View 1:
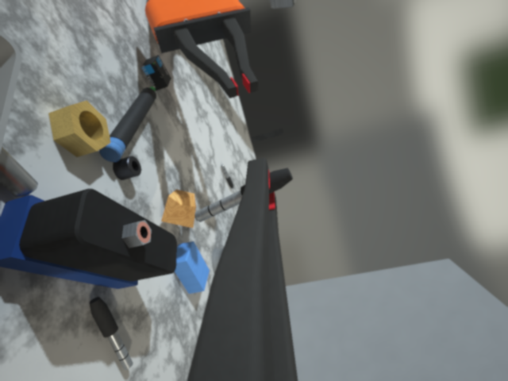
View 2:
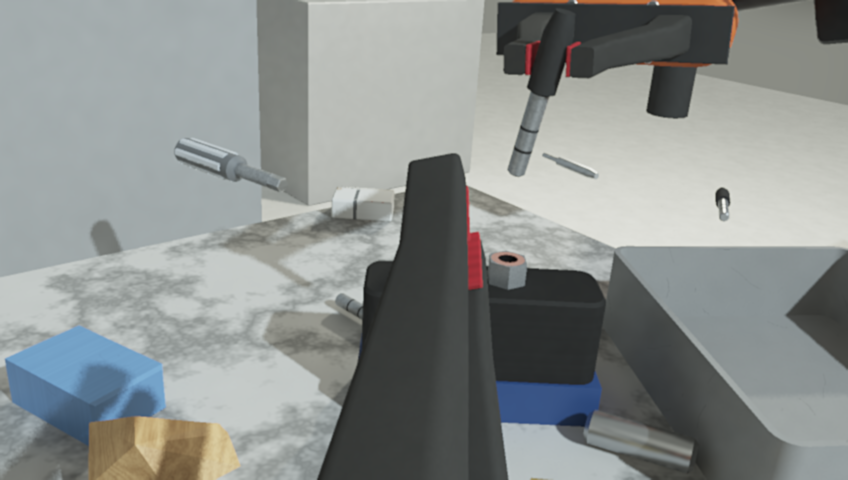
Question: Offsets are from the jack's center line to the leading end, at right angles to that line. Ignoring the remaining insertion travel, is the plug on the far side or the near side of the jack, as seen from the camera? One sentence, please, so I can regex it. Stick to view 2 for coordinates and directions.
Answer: It is on the near side.
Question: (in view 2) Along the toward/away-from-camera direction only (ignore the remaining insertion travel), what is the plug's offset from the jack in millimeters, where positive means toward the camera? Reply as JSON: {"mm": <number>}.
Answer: {"mm": 1.9}
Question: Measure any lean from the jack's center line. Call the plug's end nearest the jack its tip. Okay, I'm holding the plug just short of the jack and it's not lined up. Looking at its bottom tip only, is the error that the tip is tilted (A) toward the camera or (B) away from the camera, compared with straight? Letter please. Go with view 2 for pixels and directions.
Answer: B
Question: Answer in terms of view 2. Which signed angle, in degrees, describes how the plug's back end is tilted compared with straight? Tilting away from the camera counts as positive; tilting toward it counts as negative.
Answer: -6°
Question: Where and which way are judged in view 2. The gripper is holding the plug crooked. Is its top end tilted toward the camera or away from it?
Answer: toward
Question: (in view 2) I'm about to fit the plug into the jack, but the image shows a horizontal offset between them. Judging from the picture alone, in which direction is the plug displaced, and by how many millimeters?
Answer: Left, 0.6 mm.
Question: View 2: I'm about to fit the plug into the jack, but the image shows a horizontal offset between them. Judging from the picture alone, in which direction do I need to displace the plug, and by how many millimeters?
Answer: Right, 0.6 mm.
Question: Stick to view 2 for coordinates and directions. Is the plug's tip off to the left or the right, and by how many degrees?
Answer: The left, 10°
